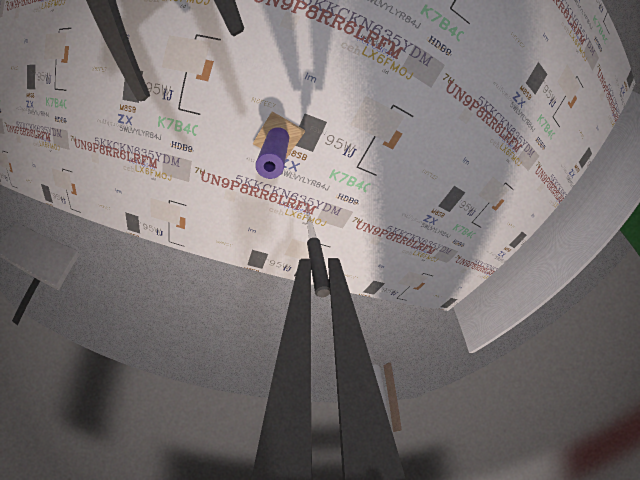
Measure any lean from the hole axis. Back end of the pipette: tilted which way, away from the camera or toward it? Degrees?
Toward the camera, 6°
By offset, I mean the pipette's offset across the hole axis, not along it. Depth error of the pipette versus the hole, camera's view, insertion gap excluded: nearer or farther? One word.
farther
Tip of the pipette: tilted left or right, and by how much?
Left by 5°
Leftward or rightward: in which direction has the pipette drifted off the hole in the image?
Rightward
